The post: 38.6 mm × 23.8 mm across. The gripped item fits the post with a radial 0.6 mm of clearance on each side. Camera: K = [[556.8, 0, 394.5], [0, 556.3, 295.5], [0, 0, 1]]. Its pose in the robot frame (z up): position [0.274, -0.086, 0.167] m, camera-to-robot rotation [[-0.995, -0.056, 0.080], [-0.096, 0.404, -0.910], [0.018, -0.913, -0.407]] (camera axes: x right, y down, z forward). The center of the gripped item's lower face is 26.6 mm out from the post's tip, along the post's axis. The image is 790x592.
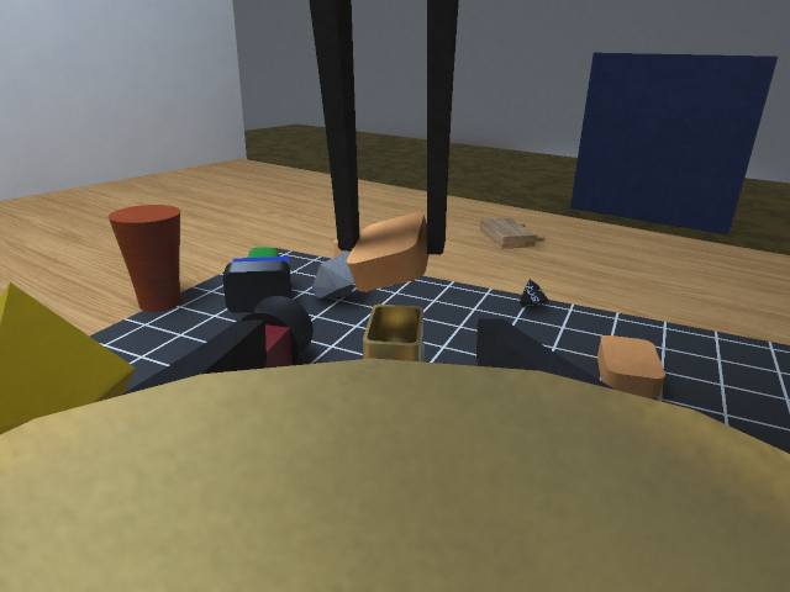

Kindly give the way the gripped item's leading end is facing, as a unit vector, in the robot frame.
[-0.32, -0.06, -0.94]
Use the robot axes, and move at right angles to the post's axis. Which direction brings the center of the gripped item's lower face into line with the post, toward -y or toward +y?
+y
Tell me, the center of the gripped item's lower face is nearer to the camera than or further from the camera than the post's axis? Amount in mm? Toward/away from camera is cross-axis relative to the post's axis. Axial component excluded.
4.6 mm further
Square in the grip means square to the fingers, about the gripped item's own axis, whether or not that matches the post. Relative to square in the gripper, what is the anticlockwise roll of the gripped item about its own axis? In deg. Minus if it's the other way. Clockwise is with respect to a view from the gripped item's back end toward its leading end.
1
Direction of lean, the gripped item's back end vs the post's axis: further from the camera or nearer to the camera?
Nearer
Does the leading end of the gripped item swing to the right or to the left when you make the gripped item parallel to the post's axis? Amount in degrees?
19° left
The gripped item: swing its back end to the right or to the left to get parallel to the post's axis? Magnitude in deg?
19° right
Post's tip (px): x=394, y=323
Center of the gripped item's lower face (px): x=396, y=263
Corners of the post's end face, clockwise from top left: x=373, y=303, x=423, y=306, x=419, y=346, x=361, y=342
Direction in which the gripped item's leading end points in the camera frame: [0.31, 0.86, 0.41]
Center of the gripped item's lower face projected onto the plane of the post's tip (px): x=395, y=318
